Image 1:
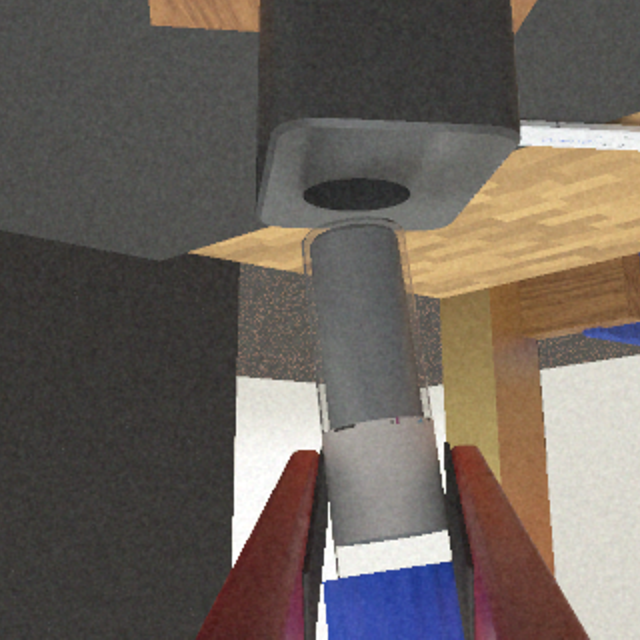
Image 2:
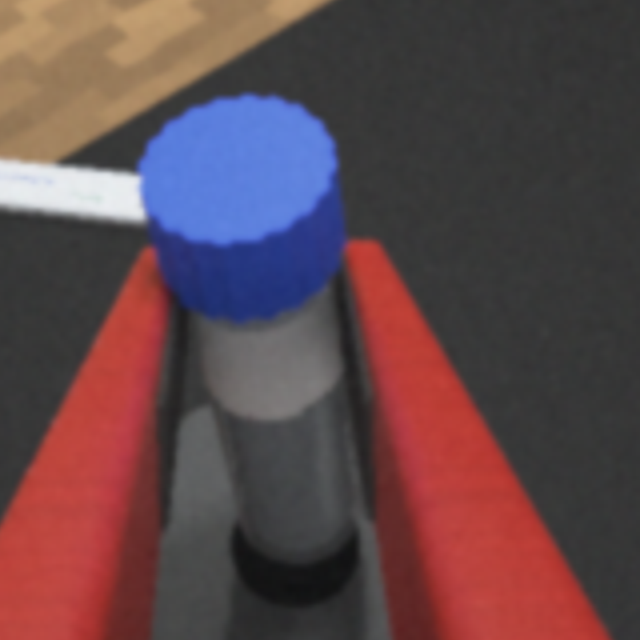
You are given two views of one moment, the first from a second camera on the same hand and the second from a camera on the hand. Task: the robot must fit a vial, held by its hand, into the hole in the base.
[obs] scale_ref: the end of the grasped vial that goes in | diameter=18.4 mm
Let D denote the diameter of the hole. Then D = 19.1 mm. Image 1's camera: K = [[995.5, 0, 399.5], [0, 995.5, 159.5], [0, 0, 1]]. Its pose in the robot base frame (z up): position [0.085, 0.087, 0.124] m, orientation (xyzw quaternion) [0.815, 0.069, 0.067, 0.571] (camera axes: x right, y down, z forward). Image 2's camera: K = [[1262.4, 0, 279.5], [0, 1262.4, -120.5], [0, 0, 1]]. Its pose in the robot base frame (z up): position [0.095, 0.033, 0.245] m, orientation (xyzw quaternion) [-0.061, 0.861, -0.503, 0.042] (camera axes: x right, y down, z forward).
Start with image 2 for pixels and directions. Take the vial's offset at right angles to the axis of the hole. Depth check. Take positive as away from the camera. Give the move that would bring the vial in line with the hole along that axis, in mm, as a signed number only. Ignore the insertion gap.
-2
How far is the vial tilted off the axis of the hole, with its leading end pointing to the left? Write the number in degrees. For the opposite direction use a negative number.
-6
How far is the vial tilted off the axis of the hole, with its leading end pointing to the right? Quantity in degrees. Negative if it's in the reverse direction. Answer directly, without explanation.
6
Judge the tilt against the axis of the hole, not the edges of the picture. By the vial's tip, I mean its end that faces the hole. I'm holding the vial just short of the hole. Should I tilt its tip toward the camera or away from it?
Toward the camera.
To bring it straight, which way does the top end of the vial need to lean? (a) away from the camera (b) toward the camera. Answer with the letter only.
a
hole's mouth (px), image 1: [356, 195]
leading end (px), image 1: [352, 233]
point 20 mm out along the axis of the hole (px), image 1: [358, 307]
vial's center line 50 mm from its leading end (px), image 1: [391, 531]
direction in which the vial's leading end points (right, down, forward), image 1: [-0.14, -0.91, 0.39]
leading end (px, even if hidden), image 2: [301, 504]
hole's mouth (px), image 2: [295, 543]
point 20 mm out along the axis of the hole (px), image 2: [294, 454]
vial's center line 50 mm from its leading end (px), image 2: [257, 274]
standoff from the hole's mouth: 6 mm
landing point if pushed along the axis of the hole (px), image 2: [301, 531]
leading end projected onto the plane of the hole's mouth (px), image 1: [351, 198]
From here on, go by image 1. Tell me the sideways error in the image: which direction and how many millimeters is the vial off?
Left, 1 mm
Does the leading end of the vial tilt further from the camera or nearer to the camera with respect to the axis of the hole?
further
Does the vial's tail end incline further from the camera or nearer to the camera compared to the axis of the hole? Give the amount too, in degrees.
nearer, 3 degrees
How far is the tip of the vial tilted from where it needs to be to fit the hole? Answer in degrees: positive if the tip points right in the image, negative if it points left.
-6°
